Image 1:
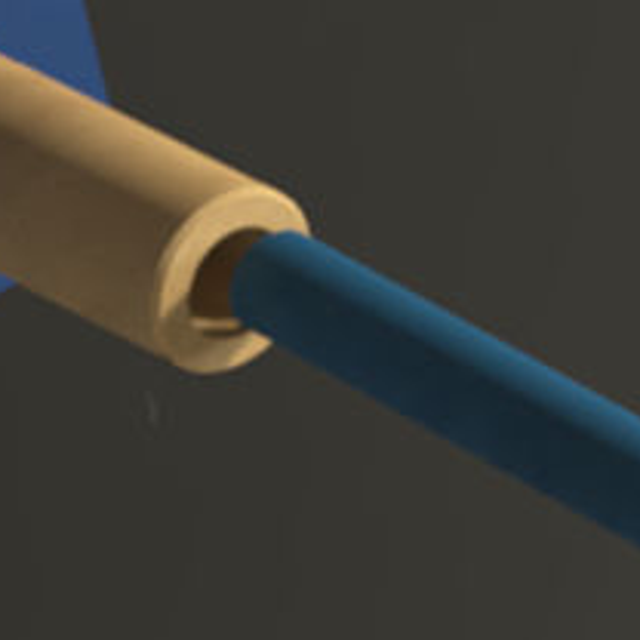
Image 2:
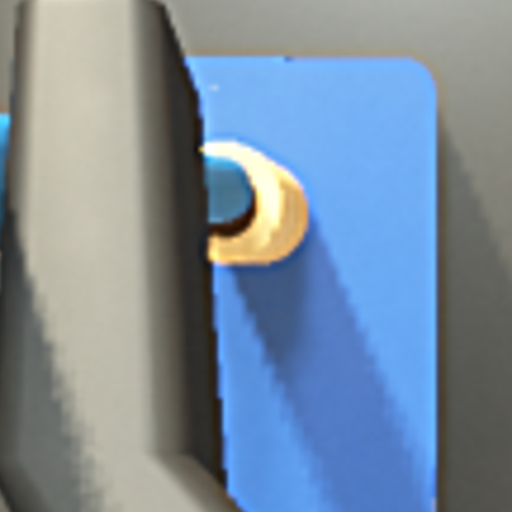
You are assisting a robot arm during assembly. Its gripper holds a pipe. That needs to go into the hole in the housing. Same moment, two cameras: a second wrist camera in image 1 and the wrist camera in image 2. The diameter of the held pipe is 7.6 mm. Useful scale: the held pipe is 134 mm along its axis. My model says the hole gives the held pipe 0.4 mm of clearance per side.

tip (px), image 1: [274, 280]
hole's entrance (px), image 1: [238, 283]
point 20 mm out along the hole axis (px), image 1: [484, 407]
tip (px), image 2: [220, 188]
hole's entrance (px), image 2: [222, 203]
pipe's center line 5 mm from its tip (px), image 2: [214, 188]
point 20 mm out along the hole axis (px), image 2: [195, 195]
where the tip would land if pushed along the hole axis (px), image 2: [222, 188]
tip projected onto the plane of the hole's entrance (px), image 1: [256, 271]

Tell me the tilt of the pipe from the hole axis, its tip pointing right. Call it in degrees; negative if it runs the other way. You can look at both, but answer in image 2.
0

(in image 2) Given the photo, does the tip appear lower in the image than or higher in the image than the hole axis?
higher

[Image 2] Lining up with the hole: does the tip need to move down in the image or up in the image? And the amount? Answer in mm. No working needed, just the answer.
down, 2 mm
